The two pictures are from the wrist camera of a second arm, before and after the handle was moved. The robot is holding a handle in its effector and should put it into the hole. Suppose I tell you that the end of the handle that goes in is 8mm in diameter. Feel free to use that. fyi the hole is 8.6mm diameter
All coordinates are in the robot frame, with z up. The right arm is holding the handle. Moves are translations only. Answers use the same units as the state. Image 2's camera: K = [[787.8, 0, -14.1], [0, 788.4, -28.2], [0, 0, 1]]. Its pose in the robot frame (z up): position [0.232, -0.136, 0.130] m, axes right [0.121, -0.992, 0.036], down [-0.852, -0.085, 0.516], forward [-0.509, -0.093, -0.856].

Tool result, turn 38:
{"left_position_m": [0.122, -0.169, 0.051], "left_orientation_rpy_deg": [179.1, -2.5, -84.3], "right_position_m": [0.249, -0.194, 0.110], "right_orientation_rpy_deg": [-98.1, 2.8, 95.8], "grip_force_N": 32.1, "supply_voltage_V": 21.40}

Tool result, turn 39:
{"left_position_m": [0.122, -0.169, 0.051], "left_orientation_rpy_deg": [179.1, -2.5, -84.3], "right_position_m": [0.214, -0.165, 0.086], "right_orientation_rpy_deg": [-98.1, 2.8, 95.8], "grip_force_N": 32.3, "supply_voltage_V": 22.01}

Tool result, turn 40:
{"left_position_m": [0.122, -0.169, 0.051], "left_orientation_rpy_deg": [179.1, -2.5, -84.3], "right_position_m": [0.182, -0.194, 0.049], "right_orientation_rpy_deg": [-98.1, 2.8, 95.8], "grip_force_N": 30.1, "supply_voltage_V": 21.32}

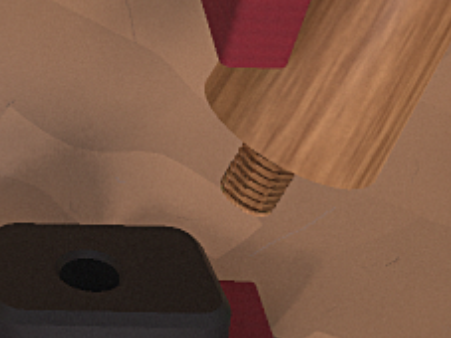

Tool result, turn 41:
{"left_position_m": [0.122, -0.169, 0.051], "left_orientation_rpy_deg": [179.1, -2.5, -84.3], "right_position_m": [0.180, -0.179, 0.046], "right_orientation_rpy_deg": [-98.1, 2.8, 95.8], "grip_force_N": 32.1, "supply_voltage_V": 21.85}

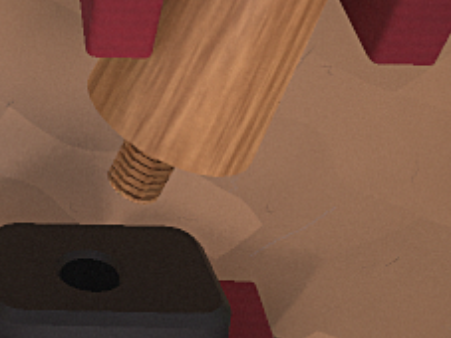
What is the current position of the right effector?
[0.180, -0.179, 0.046]
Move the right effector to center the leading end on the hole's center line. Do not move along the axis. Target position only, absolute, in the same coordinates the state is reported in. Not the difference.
[0.180, -0.174, 0.046]
